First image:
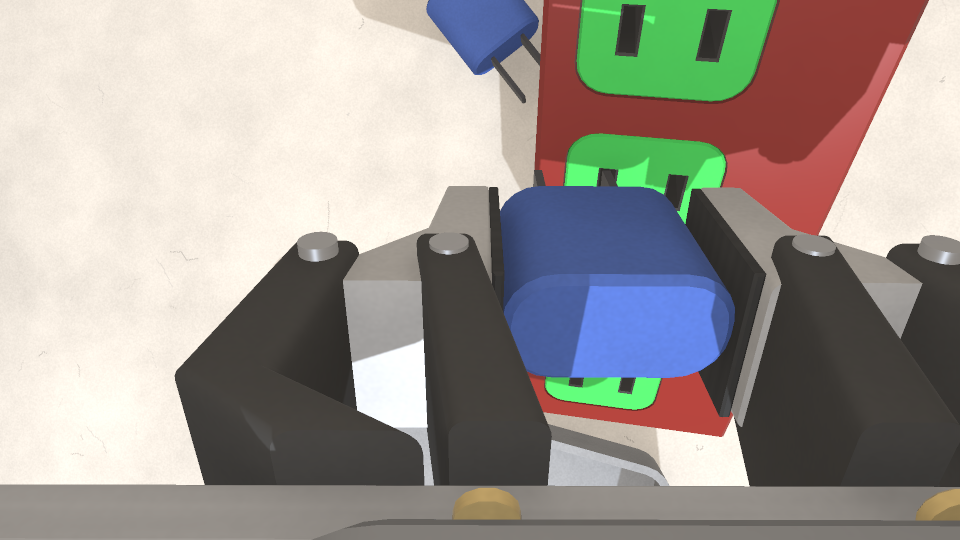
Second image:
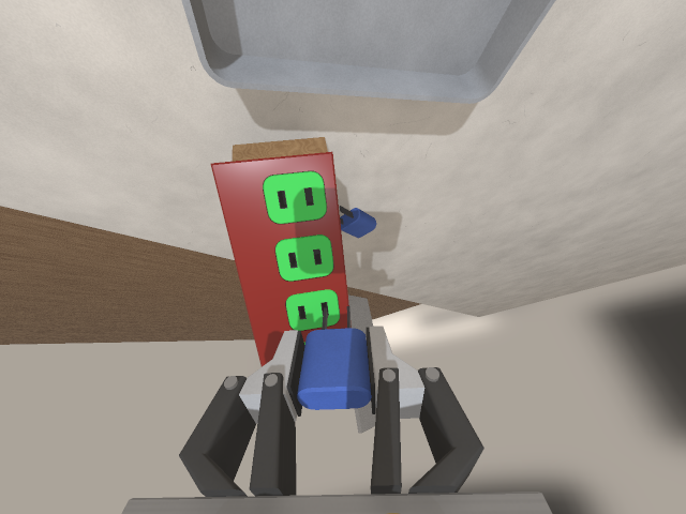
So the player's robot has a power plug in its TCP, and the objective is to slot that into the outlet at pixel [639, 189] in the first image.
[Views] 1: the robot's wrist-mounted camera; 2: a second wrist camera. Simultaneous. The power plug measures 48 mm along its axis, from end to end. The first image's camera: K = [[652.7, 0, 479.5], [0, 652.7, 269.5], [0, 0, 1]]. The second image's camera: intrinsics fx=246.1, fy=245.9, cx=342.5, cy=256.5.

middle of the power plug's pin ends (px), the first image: (570, 185)
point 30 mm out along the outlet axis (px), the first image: (640, 306)
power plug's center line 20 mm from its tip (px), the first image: (586, 232)
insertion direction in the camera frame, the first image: [0.17, -0.70, 0.70]
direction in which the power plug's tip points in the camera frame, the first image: [0.00, -0.49, 0.87]
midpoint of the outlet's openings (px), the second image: (313, 310)
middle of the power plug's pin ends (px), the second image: (337, 310)
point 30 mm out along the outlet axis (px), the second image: (315, 344)
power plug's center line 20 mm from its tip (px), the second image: (336, 340)
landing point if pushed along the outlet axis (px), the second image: (336, 308)
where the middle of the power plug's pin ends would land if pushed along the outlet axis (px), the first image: (571, 178)

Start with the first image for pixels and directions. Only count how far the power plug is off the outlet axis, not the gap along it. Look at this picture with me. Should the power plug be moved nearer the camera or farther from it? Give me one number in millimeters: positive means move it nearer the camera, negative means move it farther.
-2.0 mm

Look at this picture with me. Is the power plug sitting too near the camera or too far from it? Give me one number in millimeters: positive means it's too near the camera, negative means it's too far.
+2.0 mm

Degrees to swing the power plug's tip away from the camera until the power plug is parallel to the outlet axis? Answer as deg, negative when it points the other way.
-15
